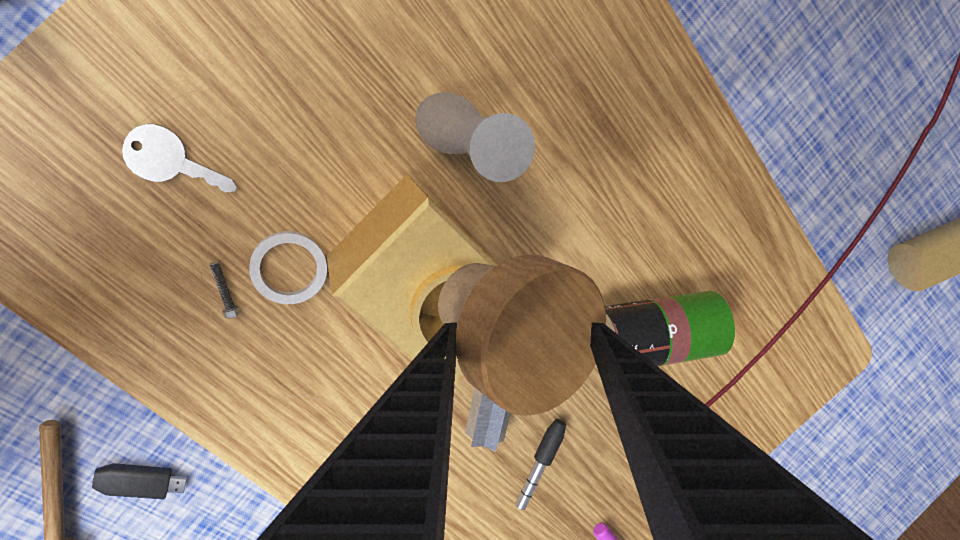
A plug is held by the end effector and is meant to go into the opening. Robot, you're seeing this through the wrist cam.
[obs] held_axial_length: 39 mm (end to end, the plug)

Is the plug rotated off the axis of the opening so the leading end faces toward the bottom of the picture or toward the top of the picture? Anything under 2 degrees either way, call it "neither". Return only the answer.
neither
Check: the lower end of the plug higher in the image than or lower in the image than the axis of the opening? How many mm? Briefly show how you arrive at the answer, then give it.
Leading end at (471, 299), opening at (459, 316)
Gap along the axis ≈ 34.2 mm
Pushed straight in, it lands at (447, 266)
Its miss has a component of 51.2 px toward the top of the picture
Scale that way ≈ 2.55 px/mm
Offset = 51.2 / 2.55 = 20.1 mm
Answer: higher, 20.1 mm
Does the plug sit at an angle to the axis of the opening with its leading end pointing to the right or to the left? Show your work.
Leading end at (471, 299)
30 mm back along its center line: (528, 331)
If it were straight, that would be at (498, 338)
The difference has a component of 31.8 px to the right
At about 3.54 px/mm, that's 31.8 / 3.54 = 9.0 mm
Its back end leans asin(9.0 / 30) = 17° that way, so its leading end points to the left
Answer: left
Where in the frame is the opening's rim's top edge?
(459, 277)
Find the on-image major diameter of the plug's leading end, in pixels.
75 px
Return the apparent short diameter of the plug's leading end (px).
59 px
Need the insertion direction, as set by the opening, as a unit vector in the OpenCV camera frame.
[-0.26, -0.31, 0.91]
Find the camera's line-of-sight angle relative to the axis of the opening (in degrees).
26 degrees
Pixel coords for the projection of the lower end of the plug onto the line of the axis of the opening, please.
(484, 356)
